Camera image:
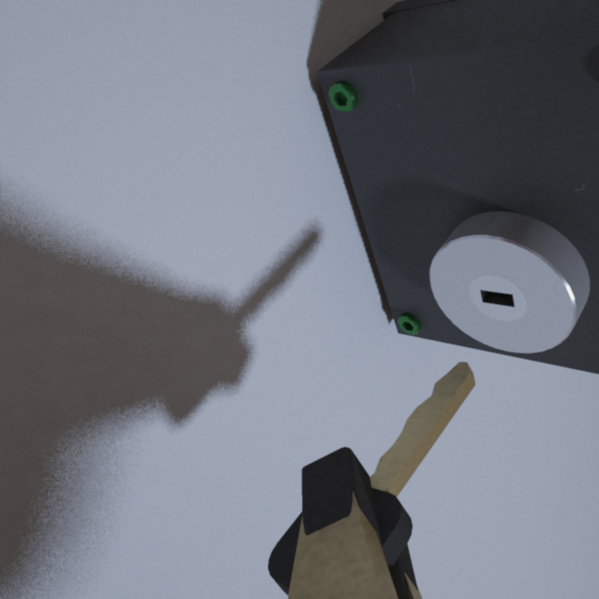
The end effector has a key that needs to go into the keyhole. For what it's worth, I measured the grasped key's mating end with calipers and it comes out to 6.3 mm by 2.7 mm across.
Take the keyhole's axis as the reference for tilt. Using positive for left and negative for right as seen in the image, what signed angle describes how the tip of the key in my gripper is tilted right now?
-3°
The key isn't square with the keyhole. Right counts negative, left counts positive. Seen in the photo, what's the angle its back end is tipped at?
3°
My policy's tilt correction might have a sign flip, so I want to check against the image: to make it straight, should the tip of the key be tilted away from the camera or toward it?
The tip should be tilted away from the camera.
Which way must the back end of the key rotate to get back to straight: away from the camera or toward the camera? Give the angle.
Toward the camera, 2°
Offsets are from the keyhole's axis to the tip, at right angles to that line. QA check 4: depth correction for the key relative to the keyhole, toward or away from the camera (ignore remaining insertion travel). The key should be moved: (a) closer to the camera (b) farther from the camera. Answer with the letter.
b
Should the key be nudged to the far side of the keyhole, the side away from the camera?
Yes
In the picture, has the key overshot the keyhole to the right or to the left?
It has overshot to the right.
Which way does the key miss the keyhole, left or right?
right
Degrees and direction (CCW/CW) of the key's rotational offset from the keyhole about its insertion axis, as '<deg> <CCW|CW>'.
17 CCW
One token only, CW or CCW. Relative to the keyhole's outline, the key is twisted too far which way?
CCW
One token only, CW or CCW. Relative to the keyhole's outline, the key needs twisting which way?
CW
